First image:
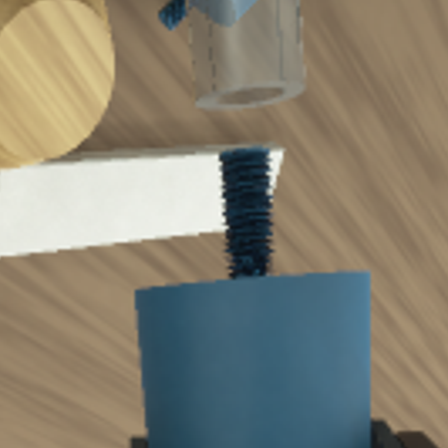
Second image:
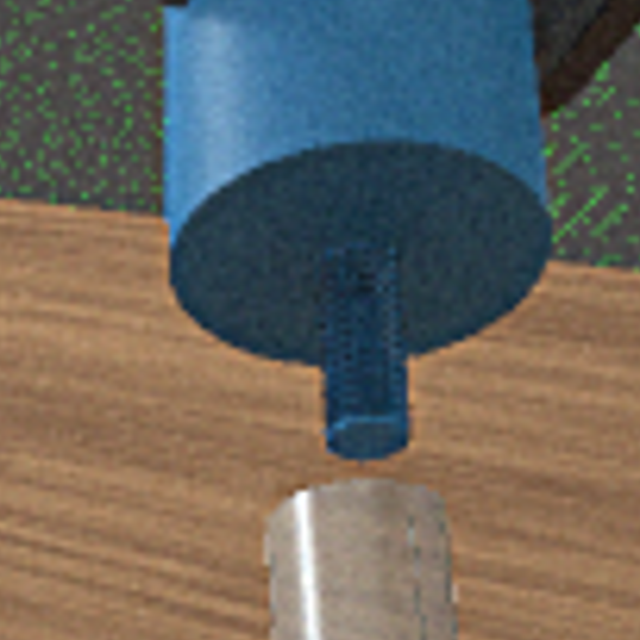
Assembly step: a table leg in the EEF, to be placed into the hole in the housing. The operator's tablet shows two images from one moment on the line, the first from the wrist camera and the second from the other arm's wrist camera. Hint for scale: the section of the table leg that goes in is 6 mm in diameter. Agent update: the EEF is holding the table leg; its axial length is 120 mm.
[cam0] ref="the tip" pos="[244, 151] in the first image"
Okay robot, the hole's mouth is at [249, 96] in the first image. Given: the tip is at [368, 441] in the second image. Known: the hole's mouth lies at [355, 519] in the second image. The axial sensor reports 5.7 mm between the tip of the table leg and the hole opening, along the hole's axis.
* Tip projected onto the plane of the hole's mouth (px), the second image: [374, 518]
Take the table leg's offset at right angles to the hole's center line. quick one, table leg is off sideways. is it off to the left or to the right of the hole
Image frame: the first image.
to the left
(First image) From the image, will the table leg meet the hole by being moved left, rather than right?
No
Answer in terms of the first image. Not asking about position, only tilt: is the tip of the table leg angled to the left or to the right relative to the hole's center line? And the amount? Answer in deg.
2 degrees right
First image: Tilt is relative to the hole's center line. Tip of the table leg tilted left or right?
Right
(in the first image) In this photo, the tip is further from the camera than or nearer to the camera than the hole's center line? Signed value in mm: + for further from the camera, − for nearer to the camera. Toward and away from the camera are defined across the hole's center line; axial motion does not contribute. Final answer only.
-0.8
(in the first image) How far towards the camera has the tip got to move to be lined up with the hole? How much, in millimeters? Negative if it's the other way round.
-0.8
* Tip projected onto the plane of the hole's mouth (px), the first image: [240, 96]
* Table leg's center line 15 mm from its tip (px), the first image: [251, 293]
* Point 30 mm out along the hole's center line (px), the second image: [324, 130]
